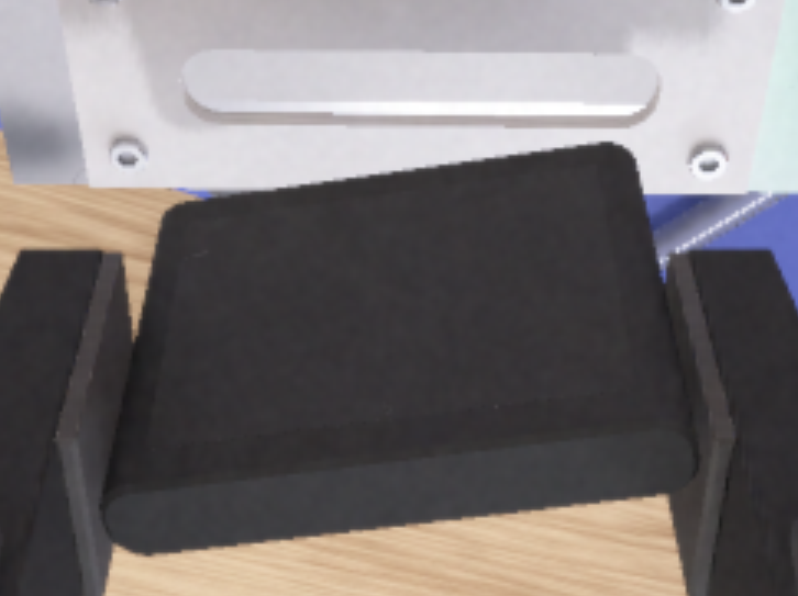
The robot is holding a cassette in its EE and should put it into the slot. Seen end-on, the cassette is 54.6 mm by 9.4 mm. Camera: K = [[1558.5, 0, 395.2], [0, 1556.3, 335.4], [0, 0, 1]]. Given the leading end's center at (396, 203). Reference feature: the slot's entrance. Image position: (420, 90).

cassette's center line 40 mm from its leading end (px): (395, 441)
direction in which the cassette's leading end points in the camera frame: [0.00, -0.62, 0.78]
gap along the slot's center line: 12.5 mm
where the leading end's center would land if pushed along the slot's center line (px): (398, 137)
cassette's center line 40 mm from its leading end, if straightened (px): (389, 469)
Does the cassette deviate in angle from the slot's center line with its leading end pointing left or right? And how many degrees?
left, 1°
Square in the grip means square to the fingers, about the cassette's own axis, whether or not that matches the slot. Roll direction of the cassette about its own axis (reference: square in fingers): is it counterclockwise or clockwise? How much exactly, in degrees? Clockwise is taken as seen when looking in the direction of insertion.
counterclockwise, 10°
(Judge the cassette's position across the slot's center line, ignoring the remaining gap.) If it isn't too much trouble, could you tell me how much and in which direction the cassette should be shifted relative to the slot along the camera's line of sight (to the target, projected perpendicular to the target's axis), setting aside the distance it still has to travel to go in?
6.9 mm toward the camera
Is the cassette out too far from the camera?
Yes
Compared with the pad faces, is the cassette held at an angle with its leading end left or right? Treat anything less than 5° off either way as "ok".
ok
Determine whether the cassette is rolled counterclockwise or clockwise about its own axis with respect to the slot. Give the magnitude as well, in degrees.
counterclockwise, 10°
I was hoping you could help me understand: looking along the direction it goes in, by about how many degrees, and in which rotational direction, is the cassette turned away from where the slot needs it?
10° counterclockwise
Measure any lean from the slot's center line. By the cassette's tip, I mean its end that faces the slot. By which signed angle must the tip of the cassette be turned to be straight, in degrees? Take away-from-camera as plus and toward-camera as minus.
-5°
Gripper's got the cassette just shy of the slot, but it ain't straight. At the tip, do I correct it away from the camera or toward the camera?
Toward
